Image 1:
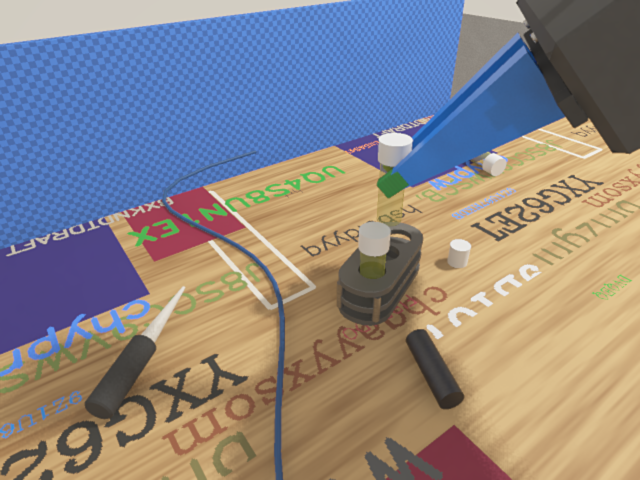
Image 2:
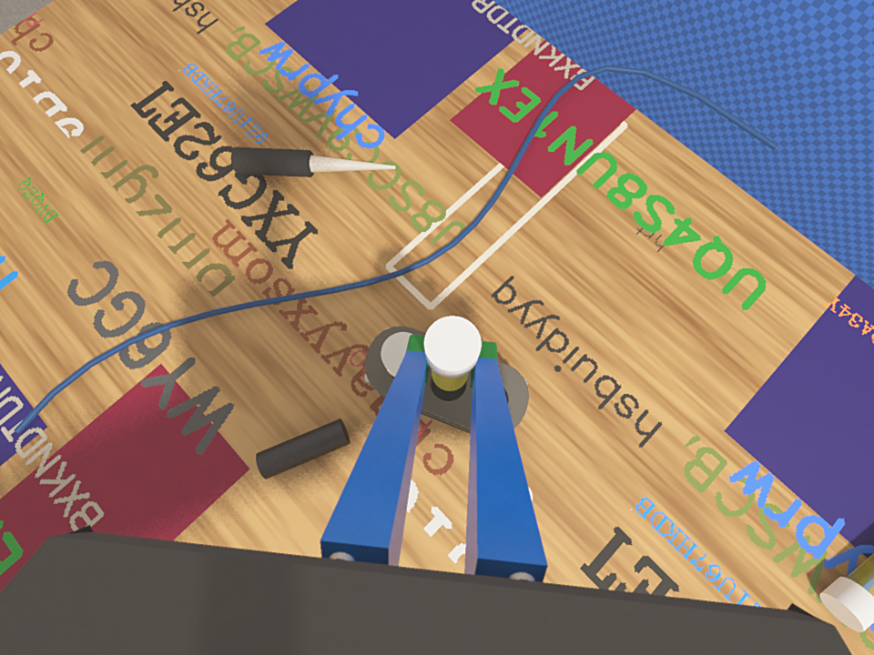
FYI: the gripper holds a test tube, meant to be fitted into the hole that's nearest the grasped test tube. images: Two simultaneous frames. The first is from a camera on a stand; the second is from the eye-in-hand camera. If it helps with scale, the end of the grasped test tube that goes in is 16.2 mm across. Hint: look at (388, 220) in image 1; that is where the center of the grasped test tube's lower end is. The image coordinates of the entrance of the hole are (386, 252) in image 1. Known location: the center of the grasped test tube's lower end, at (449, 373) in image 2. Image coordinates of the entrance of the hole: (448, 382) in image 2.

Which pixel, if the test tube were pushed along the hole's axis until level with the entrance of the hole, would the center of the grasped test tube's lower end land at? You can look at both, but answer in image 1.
(386, 252)
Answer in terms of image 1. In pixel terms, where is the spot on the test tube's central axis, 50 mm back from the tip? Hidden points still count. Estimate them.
(394, 150)
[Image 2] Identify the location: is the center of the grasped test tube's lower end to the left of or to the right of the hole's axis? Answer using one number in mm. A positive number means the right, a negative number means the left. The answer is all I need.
0.3
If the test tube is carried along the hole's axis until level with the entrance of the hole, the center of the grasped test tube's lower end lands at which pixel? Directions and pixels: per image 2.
(449, 382)
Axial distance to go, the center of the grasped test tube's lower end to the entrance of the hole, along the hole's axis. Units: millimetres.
26.0 mm
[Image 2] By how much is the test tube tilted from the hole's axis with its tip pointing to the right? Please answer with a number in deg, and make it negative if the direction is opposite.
0
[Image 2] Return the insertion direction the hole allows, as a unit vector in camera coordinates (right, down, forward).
[0.01, 0.27, 0.96]
